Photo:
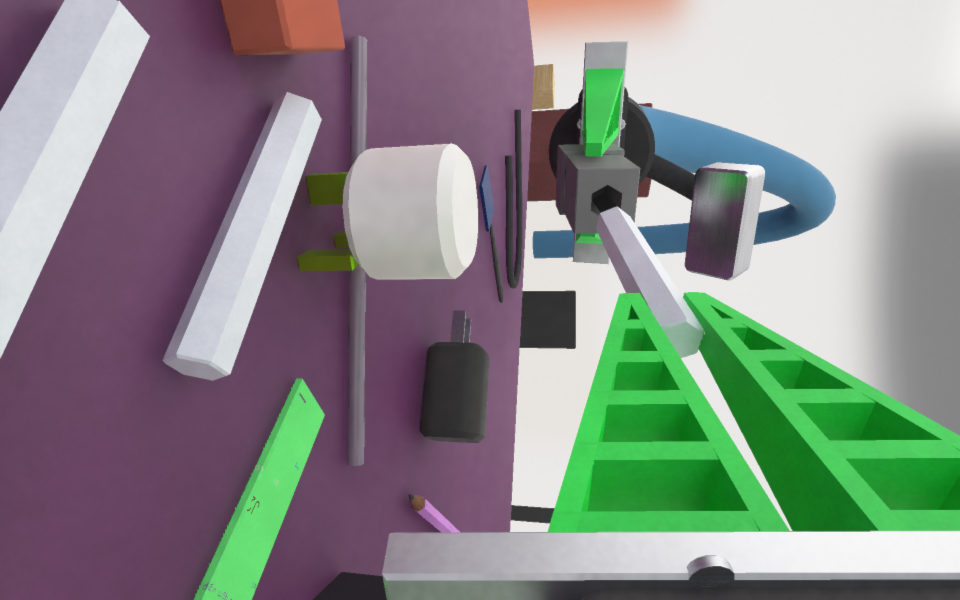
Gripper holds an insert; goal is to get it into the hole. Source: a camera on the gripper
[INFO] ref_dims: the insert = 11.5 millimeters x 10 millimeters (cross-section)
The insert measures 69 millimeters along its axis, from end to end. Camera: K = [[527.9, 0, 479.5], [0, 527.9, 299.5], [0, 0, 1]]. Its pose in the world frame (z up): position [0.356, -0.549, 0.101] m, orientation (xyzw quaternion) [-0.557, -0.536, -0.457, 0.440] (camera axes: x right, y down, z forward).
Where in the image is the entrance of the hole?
(606, 202)
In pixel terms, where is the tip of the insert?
(612, 222)
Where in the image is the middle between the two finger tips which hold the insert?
(659, 302)
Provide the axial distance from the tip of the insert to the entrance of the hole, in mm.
11
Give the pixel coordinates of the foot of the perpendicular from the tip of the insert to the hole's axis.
(612, 210)
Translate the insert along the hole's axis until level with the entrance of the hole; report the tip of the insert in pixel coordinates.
(606, 213)
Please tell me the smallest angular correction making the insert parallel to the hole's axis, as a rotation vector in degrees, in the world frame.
[1, -1, -6]
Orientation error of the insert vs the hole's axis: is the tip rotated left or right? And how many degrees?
1° left
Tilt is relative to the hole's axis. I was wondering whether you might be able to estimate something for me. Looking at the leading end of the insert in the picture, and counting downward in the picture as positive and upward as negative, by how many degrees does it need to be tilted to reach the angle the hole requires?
+6°
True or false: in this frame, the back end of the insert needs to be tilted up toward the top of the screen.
True
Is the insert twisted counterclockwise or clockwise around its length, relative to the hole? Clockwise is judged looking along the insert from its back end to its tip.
Clockwise
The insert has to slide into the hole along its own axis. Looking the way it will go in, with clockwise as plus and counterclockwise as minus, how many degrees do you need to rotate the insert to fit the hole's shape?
-7°
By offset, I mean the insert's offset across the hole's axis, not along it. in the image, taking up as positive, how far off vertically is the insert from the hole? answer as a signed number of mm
-4 mm
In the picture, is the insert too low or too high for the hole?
It's too low in the picture.
